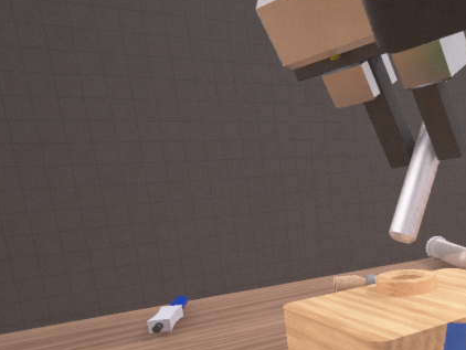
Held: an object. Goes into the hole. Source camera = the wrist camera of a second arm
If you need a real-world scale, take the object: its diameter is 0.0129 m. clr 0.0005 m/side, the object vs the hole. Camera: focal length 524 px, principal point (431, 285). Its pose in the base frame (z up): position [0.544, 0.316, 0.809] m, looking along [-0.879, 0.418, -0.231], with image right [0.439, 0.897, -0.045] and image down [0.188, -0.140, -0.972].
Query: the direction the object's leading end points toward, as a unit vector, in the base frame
[0.15, -0.43, -0.89]
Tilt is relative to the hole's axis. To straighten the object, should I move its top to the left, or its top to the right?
Top to the left
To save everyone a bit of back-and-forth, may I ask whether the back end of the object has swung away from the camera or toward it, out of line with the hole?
Away
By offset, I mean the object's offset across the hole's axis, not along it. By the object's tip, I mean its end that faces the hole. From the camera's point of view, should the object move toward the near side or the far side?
Toward the near side.
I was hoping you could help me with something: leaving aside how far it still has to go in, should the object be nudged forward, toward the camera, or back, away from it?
forward
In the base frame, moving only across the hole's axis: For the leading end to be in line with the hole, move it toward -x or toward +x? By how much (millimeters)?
30.4 mm +x
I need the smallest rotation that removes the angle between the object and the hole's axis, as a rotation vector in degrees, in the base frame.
[26, 9, 0]
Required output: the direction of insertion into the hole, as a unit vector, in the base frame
[0.00, 0.00, -1.00]
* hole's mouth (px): (405, 275)
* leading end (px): (401, 240)
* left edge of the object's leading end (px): (391, 237)
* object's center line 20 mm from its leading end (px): (413, 199)
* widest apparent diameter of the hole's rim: 34 px
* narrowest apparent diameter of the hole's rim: 7 px
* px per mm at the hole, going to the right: 2.5
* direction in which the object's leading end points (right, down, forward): [-0.28, 0.95, -0.11]
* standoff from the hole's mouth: 9.7 mm
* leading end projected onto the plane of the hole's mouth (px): (402, 260)
